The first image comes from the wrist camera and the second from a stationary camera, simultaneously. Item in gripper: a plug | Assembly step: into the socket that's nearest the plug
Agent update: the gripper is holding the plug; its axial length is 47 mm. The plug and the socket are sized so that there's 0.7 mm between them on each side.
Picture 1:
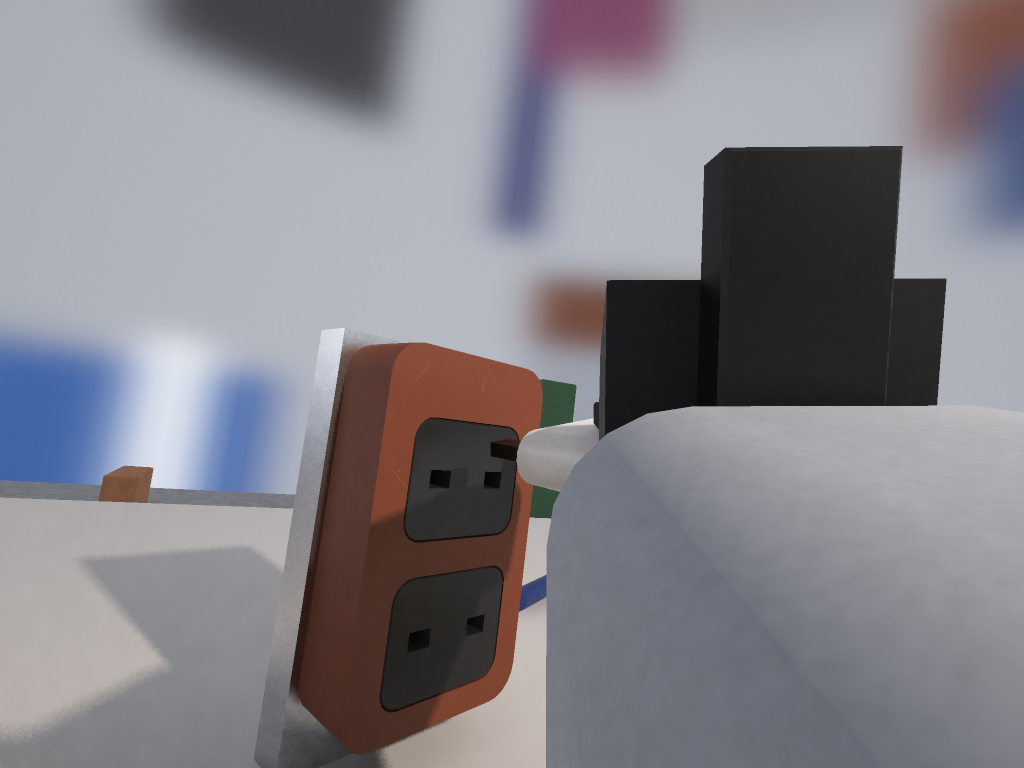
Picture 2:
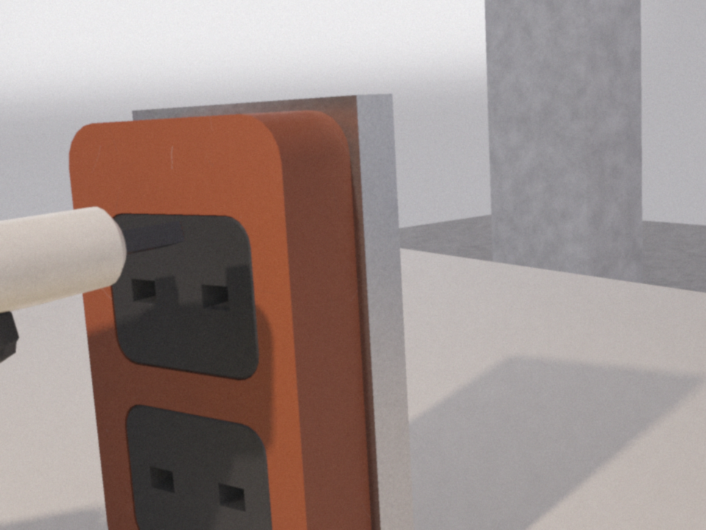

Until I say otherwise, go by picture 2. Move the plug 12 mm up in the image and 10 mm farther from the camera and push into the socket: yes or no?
No. That move goes the wrong way. Tilt the plug's rear end 6° closer to the camera, pivoting on its tip. Turn it 13° clockwise, as seen from its rear end. Move the plug 12 mm down in the image and 10 mm farther from the camera. Then push it straight in.
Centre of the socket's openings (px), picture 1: x=467, y=479
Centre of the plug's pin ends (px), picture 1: x=526, y=441
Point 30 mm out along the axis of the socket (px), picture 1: x=543, y=496
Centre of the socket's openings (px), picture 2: x=178, y=294
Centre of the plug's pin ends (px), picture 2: x=142, y=243
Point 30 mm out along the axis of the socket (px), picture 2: x=68, y=324
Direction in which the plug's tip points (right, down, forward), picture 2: [0.65, -0.18, 0.74]
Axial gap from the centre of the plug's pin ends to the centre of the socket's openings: 16 mm
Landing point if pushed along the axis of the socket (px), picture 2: x=197, y=232
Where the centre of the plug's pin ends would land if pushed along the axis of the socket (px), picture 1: x=489, y=436
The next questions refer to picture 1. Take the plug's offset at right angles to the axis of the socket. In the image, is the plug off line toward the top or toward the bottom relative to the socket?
Toward the top
